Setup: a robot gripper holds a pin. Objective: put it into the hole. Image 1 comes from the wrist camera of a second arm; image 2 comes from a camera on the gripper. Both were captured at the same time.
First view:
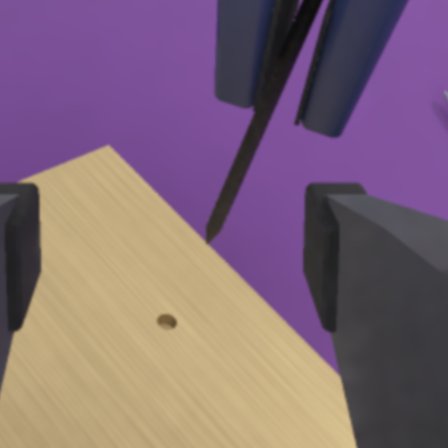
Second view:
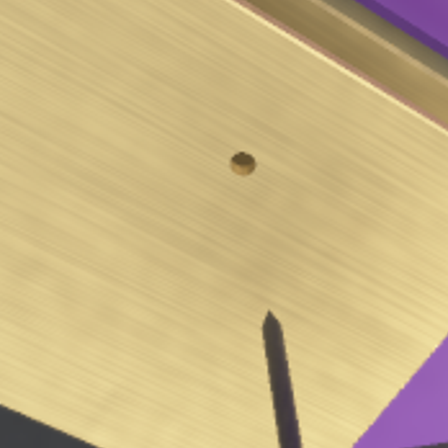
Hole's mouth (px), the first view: (166, 321)
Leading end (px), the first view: (206, 243)
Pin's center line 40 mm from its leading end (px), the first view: (297, 34)
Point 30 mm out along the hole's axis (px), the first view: (197, 196)
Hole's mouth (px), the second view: (242, 164)
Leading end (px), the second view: (269, 311)
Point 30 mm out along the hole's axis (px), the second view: (233, 287)
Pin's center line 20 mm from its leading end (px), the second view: (285, 414)
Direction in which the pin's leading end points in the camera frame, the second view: [-0.11, -0.63, 0.77]
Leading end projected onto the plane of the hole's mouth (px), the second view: (273, 201)
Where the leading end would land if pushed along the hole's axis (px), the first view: (178, 353)

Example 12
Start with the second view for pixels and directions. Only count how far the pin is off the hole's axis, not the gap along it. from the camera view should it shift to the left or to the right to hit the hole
to the left

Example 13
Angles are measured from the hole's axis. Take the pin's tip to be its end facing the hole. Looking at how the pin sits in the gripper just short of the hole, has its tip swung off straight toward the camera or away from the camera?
Its tip has swung 2° away from the camera.

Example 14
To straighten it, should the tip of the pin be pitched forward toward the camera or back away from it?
The tip should be pitched forward toward the camera.

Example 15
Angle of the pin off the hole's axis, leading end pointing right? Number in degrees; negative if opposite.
-6

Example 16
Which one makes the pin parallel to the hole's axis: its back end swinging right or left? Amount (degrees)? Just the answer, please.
Left, 6 deg

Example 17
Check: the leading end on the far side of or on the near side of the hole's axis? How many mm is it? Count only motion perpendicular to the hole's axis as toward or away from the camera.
Far side, 5.2 mm

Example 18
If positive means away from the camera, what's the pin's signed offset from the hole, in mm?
+5.2 mm
